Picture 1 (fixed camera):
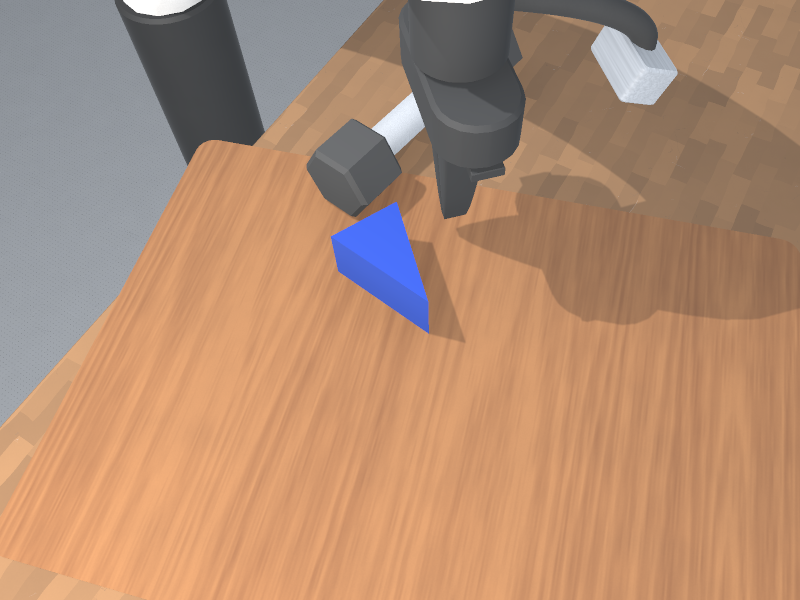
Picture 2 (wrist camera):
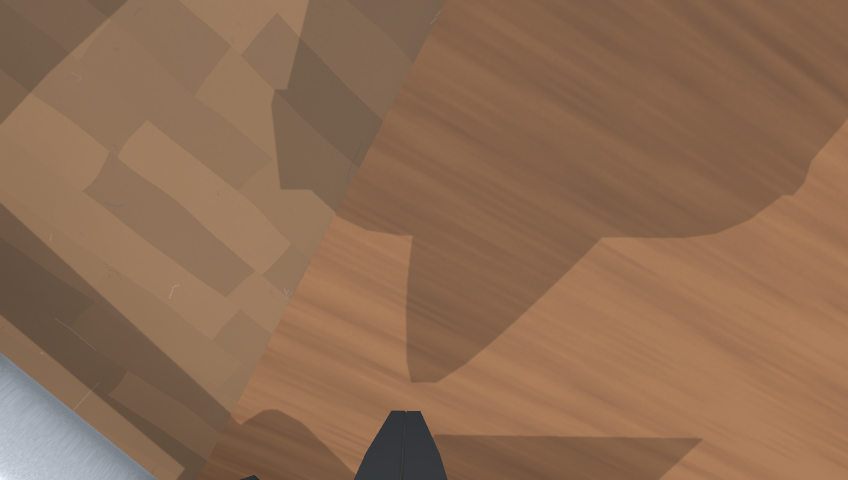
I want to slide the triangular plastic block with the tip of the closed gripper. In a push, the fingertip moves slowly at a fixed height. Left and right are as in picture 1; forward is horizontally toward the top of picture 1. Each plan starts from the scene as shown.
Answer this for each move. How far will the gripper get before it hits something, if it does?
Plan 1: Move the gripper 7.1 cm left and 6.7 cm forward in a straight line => About 3.6 cm
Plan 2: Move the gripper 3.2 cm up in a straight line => All the way
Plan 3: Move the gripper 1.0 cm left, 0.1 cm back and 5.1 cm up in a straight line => All the way
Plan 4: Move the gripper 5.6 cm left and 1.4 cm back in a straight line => About 2.9 cm
